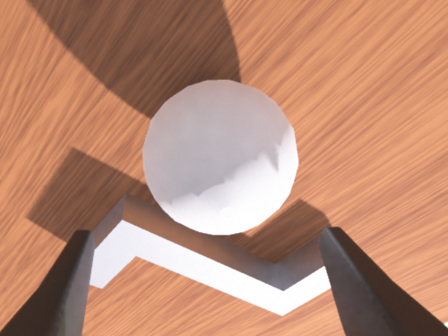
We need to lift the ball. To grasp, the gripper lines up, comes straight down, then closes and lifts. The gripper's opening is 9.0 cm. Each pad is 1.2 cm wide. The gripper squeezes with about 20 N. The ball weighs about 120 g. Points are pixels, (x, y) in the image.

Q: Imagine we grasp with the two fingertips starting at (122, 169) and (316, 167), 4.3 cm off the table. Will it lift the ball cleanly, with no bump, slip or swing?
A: Yes.
